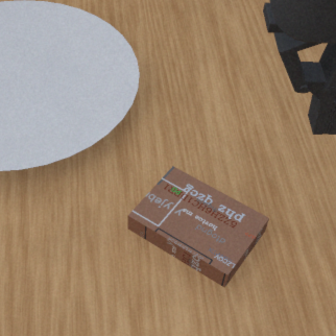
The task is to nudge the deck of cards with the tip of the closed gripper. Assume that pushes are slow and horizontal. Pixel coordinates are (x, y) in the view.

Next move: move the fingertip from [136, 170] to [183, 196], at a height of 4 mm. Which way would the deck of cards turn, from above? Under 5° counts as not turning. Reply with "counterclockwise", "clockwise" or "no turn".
clockwise
